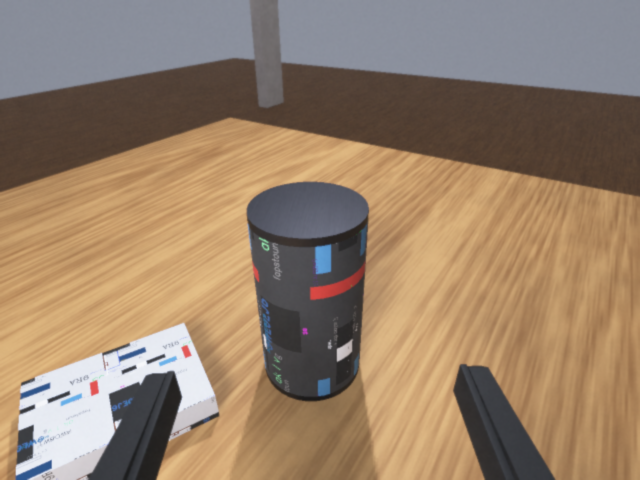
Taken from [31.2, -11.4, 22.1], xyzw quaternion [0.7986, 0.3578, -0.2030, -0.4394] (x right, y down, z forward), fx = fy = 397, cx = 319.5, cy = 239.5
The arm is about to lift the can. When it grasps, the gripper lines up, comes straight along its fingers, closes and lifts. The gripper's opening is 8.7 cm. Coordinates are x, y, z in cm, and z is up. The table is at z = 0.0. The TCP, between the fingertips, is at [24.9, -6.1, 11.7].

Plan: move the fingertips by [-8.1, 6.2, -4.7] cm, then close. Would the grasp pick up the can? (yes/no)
yes

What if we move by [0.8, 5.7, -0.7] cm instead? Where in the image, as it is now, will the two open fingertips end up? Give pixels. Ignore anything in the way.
[330, 325] and [551, 320]

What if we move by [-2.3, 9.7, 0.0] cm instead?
[348, 242] and [526, 238]

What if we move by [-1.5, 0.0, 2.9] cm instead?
[138, 289] and [428, 283]

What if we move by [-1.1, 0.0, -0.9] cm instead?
[170, 380] and [424, 374]
